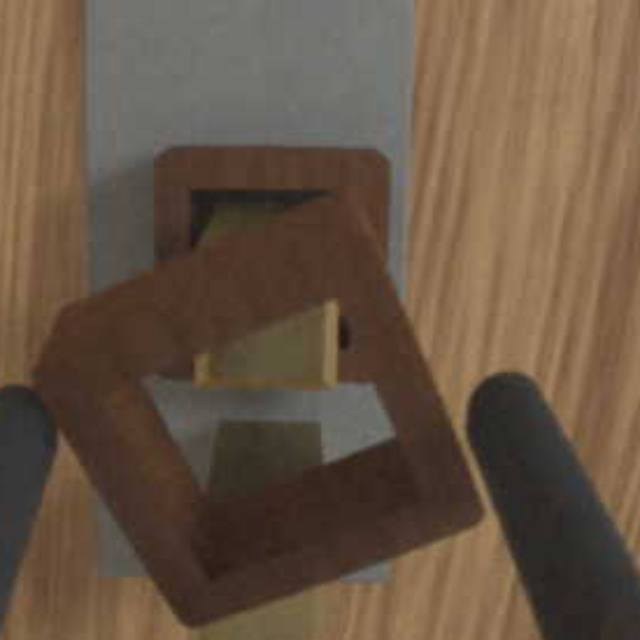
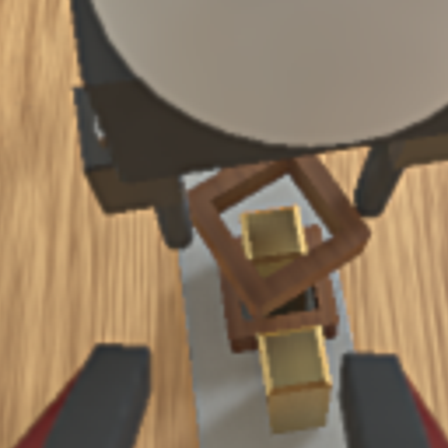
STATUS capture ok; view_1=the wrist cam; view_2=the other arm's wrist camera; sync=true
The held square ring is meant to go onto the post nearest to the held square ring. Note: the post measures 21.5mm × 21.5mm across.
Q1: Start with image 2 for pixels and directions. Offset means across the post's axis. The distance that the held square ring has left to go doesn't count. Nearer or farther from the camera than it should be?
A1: nearer
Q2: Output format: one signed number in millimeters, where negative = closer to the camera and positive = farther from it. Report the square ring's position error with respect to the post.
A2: -5.9
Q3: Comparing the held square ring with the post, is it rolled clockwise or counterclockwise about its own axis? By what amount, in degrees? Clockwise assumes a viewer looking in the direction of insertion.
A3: 25° counterclockwise
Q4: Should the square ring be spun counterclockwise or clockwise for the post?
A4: Clockwise
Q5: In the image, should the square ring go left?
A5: Yes
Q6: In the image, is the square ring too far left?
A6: No
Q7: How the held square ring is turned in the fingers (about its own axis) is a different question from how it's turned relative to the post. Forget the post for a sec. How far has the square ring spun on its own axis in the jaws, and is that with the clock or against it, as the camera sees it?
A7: 23 degrees against the clock
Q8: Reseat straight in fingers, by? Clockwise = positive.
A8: +23°
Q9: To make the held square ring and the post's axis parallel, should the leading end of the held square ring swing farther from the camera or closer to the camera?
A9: closer
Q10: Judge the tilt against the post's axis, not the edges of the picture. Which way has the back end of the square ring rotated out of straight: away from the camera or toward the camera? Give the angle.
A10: Toward the camera, 9°
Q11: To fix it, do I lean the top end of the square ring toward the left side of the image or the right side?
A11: Left side
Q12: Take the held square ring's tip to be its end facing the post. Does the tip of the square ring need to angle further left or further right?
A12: Further right
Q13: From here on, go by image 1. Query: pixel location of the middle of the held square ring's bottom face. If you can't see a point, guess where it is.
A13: (264, 385)
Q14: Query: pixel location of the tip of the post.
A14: (266, 324)
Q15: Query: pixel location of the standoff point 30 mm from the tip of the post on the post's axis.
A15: (261, 385)
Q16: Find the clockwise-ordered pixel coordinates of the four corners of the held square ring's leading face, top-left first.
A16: (50, 312), (351, 182), (464, 451), (191, 555)
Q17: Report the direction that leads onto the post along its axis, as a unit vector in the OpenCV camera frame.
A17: [0.02, -0.23, 0.97]
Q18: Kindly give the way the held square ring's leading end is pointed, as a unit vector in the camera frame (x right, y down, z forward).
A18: [-0.02, -0.38, 0.92]
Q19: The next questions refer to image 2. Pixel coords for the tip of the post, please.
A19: (272, 232)
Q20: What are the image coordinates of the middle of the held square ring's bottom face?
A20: (274, 232)
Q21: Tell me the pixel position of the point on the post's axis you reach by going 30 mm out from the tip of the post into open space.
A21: (270, 189)
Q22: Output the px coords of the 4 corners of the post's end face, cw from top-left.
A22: (245, 214), (293, 207), (301, 250), (251, 258)
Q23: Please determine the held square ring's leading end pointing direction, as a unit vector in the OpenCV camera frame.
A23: [-0.04, 0.29, 0.96]
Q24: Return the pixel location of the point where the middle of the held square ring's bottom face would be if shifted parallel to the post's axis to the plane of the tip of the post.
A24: (275, 247)
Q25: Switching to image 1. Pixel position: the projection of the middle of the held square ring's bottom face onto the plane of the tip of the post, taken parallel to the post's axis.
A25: (266, 362)
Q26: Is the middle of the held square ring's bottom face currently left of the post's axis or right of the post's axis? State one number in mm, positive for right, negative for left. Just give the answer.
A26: 0.5
